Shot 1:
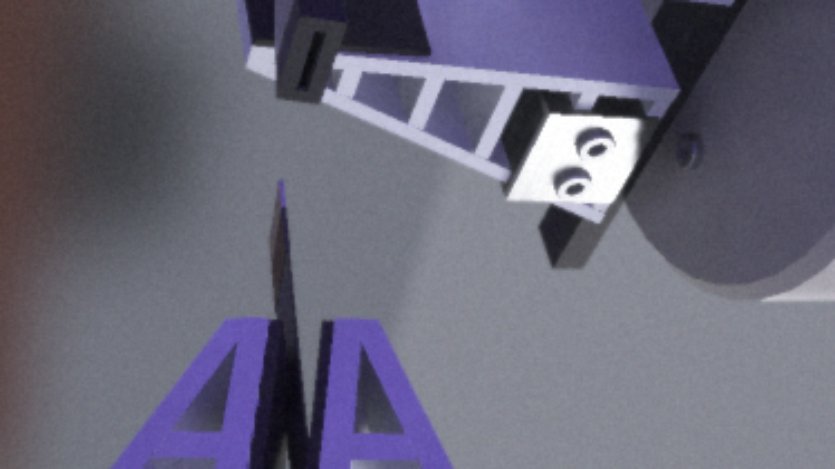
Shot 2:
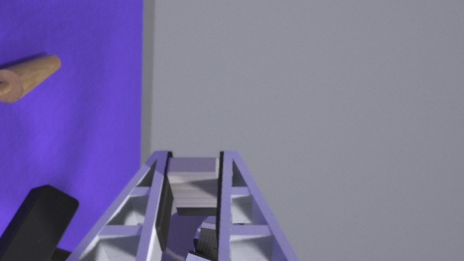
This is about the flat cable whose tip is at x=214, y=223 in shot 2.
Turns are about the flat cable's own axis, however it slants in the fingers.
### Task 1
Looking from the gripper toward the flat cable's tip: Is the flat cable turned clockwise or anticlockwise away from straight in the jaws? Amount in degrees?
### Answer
Clockwise, 11°
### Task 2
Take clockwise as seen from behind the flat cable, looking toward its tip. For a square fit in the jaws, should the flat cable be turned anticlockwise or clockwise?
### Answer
Anticlockwise
